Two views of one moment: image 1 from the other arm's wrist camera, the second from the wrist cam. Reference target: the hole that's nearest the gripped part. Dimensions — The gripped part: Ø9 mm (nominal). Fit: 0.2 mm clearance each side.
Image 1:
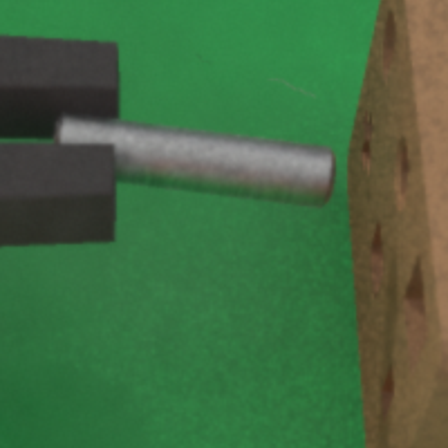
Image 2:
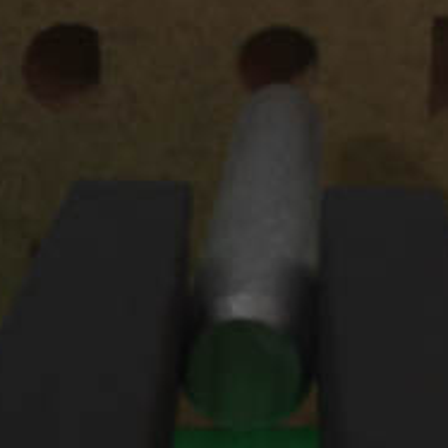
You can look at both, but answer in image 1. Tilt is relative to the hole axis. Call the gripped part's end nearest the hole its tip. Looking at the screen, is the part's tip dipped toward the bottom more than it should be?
Yes
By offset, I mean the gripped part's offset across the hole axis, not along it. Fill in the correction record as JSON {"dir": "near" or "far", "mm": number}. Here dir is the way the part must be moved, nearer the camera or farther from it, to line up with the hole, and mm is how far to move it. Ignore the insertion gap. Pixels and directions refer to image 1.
{"dir": "near", "mm": 1.0}
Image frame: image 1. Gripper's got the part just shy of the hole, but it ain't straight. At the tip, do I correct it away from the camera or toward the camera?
Toward
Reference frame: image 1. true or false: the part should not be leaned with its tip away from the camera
true
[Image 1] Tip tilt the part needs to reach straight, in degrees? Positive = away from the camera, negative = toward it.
-3.1°
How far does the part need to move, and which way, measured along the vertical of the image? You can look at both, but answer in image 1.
0.8 mm toward the top
